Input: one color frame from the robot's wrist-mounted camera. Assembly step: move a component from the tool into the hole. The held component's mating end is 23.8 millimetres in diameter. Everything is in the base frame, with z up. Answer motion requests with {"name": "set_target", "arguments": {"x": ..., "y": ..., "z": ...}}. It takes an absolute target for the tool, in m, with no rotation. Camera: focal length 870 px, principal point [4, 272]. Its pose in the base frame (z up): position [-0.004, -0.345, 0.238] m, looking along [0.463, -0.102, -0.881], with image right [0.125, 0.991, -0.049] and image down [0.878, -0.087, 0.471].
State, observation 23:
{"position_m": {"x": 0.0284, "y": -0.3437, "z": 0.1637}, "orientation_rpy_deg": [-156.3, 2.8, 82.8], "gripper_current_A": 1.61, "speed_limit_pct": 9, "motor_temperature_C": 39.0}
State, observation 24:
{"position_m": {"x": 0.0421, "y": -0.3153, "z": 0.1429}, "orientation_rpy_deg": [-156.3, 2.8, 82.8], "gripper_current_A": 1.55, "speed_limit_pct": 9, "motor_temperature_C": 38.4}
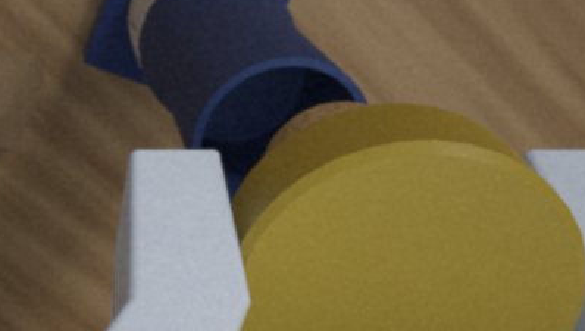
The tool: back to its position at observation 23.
{"name": "set_target", "arguments": {"x": 0.0284, "y": -0.3437, "z": 0.1637}}
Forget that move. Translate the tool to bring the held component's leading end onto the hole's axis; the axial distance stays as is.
{"name": "set_target", "arguments": {"x": 0.0439, "y": -0.3186, "z": 0.1429}}
